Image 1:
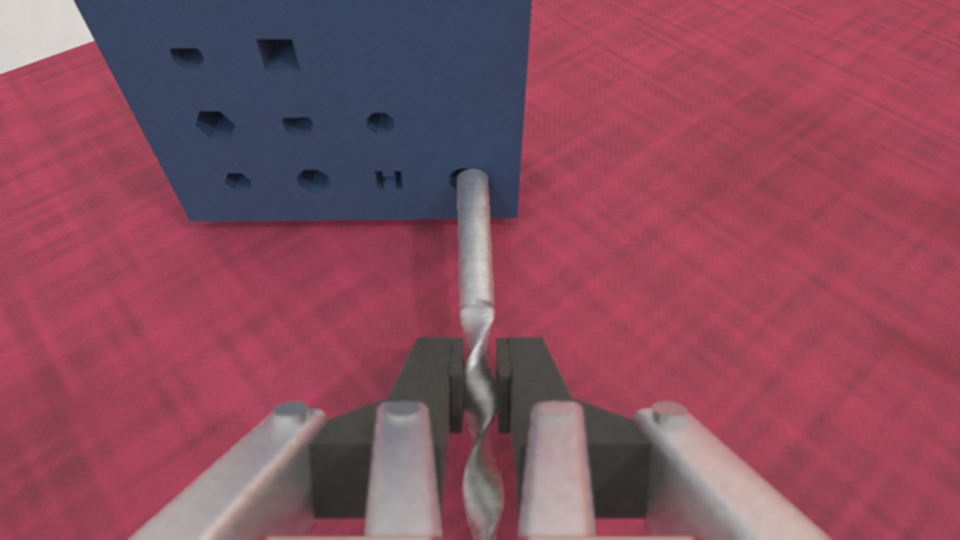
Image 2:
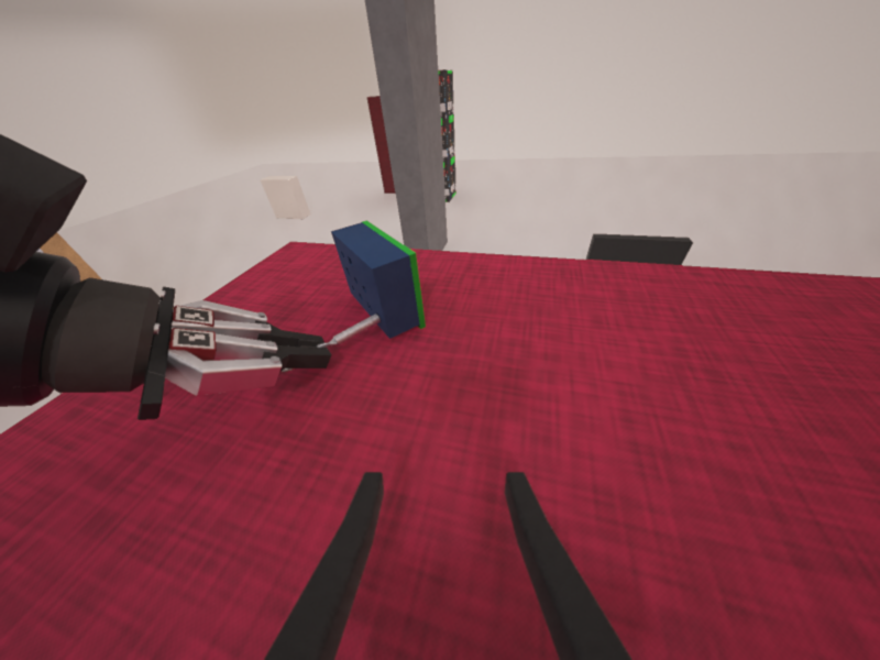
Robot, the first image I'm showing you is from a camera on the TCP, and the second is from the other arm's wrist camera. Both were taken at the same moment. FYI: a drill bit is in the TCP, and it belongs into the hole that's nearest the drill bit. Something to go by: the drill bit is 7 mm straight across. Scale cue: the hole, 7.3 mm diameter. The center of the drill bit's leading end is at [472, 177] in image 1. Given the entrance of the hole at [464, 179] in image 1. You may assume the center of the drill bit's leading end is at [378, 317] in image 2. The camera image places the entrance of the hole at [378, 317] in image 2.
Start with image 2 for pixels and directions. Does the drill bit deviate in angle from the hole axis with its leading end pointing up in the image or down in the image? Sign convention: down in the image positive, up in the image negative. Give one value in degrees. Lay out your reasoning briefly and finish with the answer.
Leading end at [378, 317]
50 mm back along its center line: [315, 352]
If it were straight, that would be at [312, 346]
The difference has a component of 6.4 px down in the image
At about 1.48 px/mm, that's 6.4 / 1.48 = 4.3 mm
Its tail end leans asin(4.3 / 50) = 5° that way, so its leading end points up in the image
Answer: -5
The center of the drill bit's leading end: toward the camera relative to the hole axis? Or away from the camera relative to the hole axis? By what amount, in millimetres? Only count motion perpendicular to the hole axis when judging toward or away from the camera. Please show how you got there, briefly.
Image 2: leading end at [378, 317], hole at [378, 317]
Image 1: leading end at [472, 177], hole at [464, 179]
Let g be the gap along the axis, d the offset away from image 2's camera, and s the offset downward in image 2
s ≈ 0.2 mm
In image 2 it looks -0.1 mm out along the axis: 0.97 g + 0.23 d = -0.1
In image 1 it looks 1.8 mm across the axis (right is positive): -0.78 d + 0.62 s = 1.8
Solving: g = 0.4 mm, d = -2.1 mm
Answer: 2.1 mm toward
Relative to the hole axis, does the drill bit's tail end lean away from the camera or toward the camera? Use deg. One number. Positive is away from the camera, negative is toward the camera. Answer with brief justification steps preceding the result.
If it were straight, the drill bit would be seen about 77° from end-on
It's seen about 79° from end-on
Its tail end leans 79 - 77 = 2° away from the camera, so its leading end points toward the camera
Answer: 2
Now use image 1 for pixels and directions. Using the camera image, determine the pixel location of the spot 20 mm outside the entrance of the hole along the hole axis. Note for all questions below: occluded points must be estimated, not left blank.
[464, 245]
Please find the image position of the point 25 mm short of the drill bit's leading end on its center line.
[475, 268]
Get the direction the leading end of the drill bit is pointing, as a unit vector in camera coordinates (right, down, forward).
[-0.03, -0.84, 0.55]
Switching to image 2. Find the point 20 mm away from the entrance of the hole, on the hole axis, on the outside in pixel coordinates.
[353, 328]
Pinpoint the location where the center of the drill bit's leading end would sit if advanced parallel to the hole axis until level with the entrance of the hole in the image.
[379, 317]
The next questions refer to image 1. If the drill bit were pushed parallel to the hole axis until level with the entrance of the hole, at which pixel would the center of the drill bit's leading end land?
[472, 176]
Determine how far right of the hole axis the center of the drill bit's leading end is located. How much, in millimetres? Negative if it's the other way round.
1.9
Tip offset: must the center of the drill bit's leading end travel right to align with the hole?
no
